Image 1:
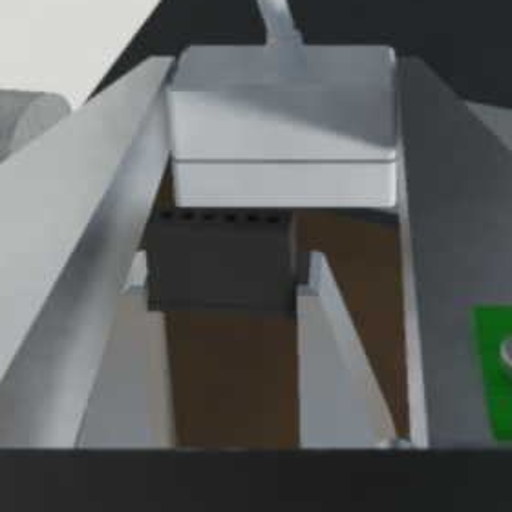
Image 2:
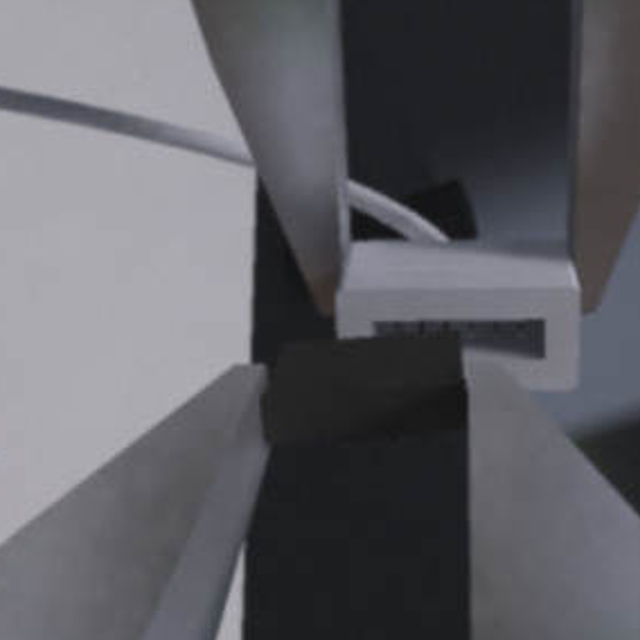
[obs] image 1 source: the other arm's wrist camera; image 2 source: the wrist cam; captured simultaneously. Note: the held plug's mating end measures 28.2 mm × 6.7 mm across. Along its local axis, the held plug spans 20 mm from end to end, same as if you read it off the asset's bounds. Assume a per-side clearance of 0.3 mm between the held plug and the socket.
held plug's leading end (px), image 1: x=219, y=217
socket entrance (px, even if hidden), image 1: x=288, y=179
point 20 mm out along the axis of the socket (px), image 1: x=291, y=267
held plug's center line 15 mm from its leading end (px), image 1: x=223, y=282
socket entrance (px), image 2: x=458, y=340
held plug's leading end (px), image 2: x=374, y=354
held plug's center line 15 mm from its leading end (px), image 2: x=367, y=398
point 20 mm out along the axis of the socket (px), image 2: x=458, y=396
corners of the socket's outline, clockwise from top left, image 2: x=371, y=321, x=545, y=319, x=544, y=359, x=373, y=361
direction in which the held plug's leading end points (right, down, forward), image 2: [-0.03, -0.33, 0.94]
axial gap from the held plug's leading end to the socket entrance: 7.7 mm
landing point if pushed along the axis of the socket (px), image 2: x=377, y=334
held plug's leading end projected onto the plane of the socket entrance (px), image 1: x=217, y=182
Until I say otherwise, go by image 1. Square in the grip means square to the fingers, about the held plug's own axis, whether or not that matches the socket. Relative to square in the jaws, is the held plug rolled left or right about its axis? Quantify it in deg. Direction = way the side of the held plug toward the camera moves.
left, 3.9°
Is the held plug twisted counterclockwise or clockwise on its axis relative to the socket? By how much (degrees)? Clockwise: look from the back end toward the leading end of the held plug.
counterclockwise, 3.9°
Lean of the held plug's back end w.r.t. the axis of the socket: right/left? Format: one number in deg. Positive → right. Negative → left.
0.1
